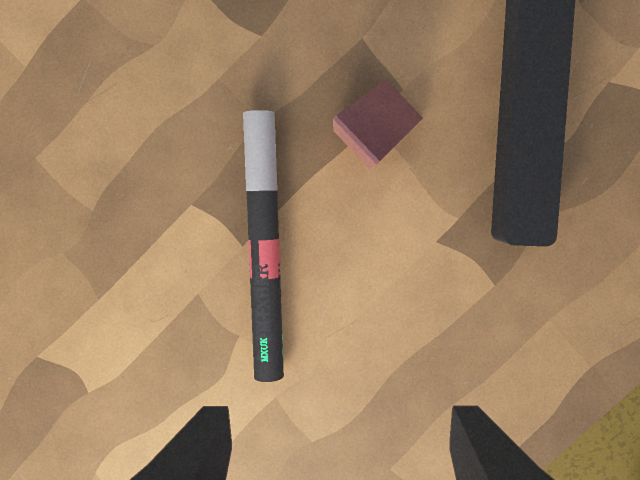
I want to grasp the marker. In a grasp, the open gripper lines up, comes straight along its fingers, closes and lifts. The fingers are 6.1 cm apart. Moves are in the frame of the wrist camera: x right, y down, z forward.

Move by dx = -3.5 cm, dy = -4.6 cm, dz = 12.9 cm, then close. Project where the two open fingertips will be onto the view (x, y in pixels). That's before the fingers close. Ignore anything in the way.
(206, 250) and (321, 249)

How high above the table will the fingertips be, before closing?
0.8 cm

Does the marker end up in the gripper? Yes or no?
Yes
